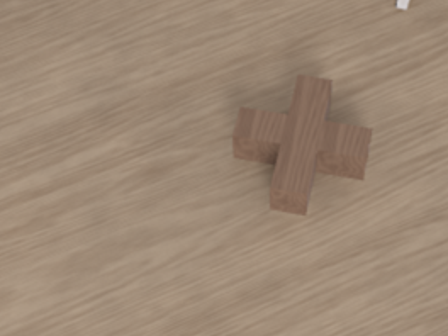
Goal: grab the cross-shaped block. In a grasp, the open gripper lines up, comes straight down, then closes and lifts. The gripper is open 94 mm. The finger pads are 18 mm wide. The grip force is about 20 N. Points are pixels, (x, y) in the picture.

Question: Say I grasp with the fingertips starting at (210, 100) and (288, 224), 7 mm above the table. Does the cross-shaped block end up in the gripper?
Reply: No.
